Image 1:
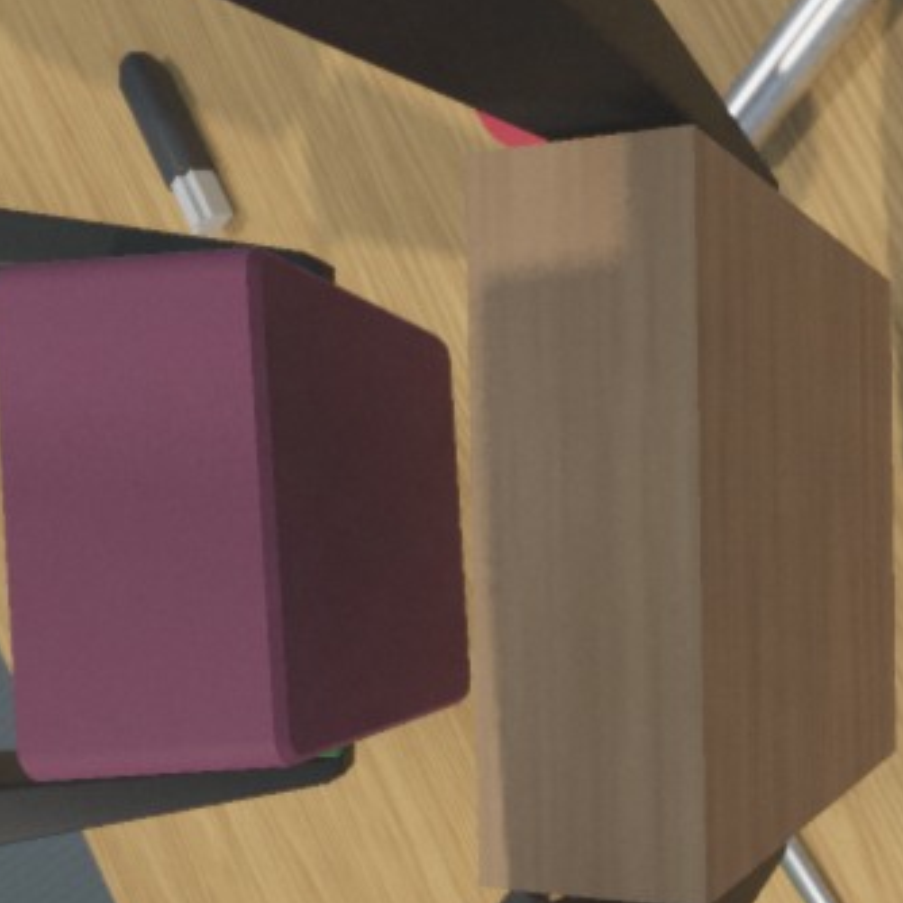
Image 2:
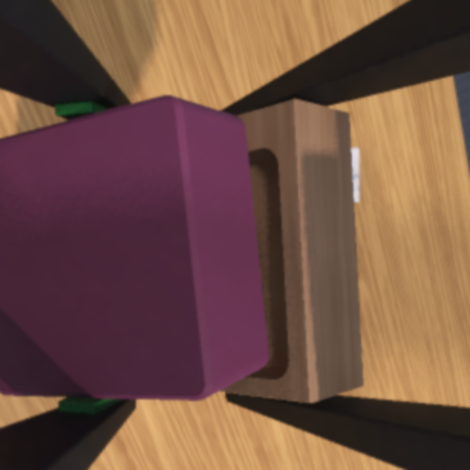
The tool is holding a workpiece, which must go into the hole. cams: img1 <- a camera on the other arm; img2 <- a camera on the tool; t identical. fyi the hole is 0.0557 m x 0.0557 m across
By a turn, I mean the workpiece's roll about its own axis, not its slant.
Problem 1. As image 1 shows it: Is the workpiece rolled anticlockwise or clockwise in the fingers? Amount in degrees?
5.1° clockwise
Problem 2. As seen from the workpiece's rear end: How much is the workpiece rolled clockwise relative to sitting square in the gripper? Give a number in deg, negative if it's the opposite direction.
-5.1
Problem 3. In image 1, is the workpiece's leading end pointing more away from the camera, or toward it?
toward
